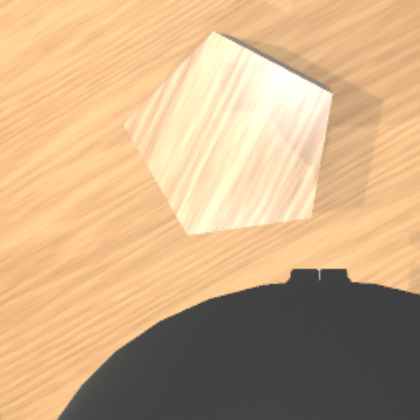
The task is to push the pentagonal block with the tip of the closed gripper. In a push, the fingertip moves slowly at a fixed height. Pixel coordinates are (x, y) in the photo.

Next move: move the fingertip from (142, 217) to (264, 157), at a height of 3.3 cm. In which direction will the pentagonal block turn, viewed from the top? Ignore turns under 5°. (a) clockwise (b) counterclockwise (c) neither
b
